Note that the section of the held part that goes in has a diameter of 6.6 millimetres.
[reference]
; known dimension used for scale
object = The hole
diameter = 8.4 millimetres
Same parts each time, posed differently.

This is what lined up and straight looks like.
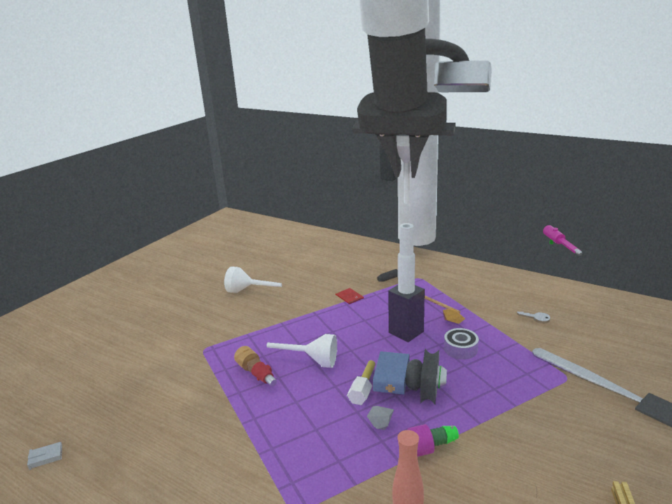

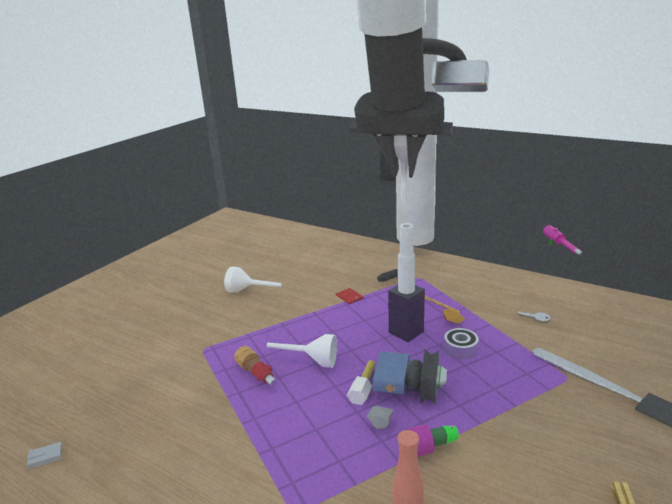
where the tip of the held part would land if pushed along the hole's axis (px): (404, 226)
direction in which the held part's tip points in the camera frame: [0.06, 0.89, 0.44]

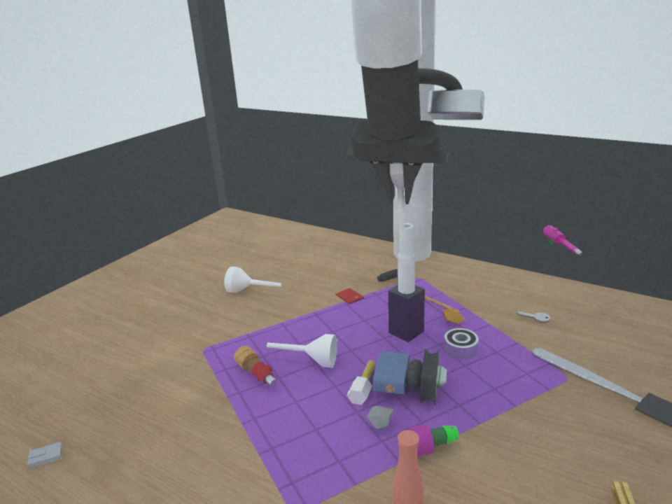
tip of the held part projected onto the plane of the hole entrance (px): (402, 229)
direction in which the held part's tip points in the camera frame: [0.09, 0.90, 0.43]

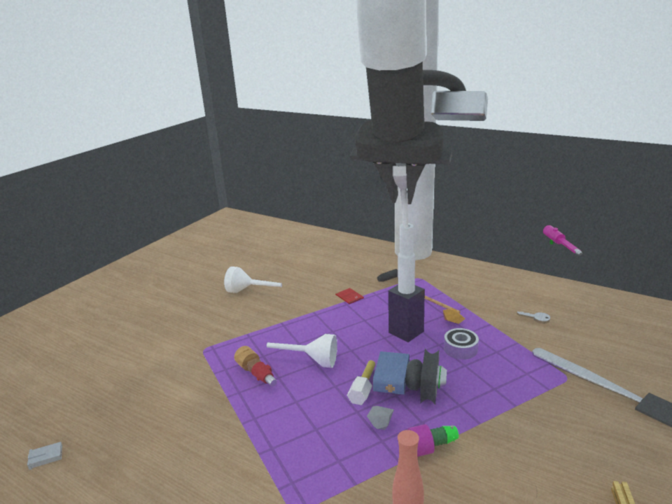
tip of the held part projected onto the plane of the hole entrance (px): (405, 227)
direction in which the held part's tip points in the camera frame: [0.11, 0.87, 0.48]

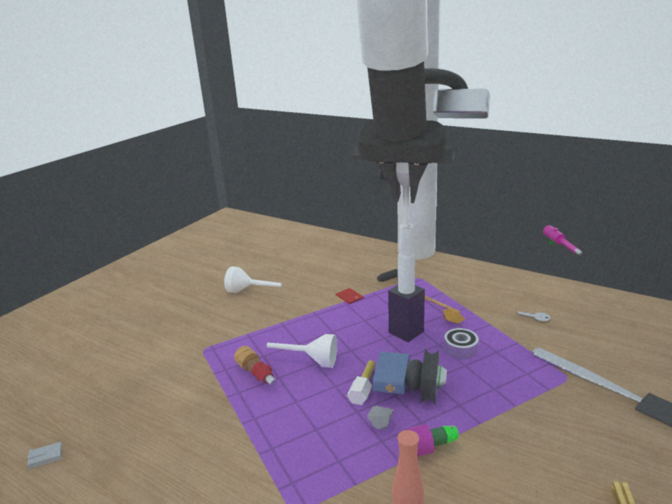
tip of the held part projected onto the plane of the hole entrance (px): (405, 227)
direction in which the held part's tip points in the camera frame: [0.05, 0.90, 0.44]

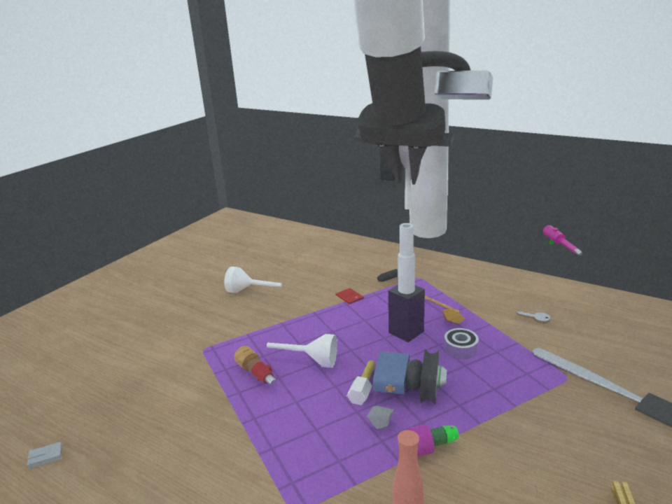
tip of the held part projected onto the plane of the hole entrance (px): (407, 222)
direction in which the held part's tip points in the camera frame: [0.02, 0.93, 0.36]

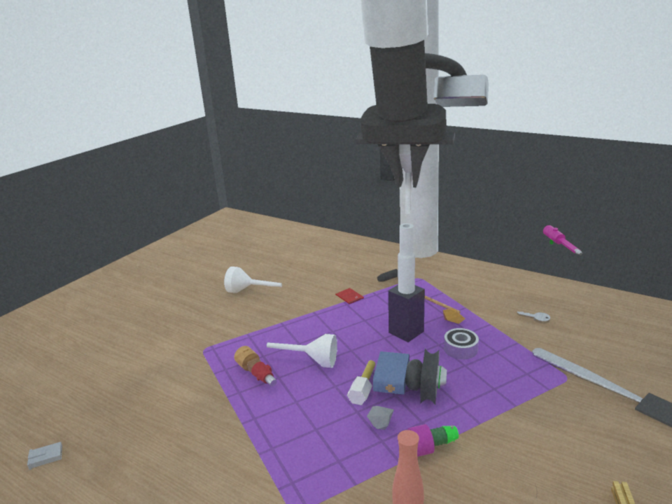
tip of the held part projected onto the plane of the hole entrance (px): (408, 223)
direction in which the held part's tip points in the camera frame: [0.03, 0.96, 0.27]

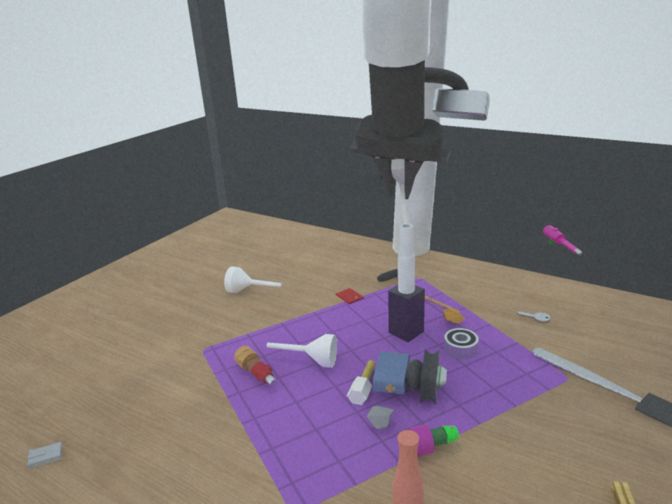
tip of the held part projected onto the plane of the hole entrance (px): (406, 224)
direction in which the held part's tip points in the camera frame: [0.15, 0.90, 0.41]
